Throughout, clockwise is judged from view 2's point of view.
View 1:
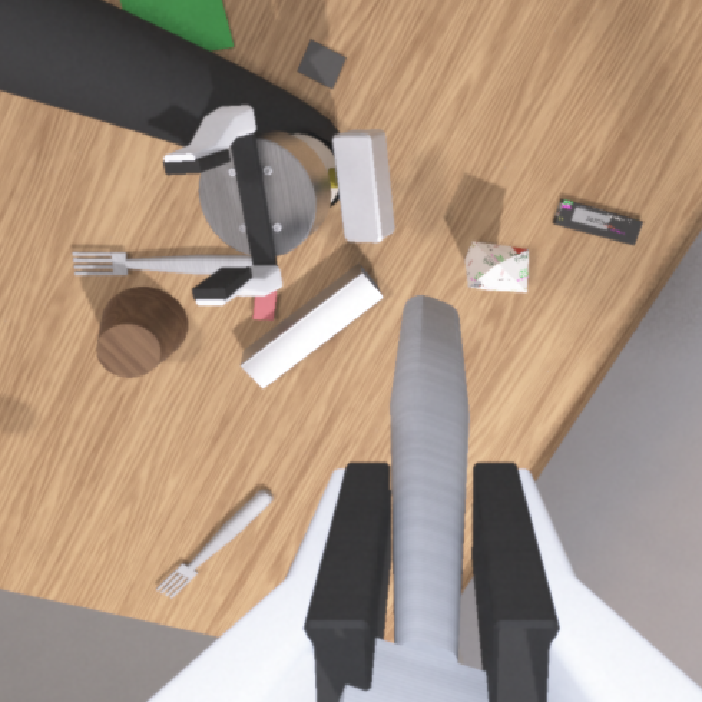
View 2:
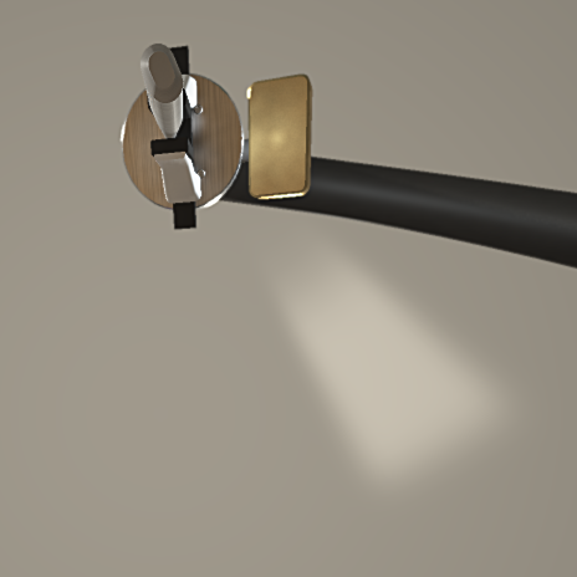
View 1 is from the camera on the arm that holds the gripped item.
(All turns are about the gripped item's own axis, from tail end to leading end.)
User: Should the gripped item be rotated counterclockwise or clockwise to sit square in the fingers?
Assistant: Clockwise

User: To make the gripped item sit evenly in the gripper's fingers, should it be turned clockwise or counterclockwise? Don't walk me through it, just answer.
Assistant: Clockwise
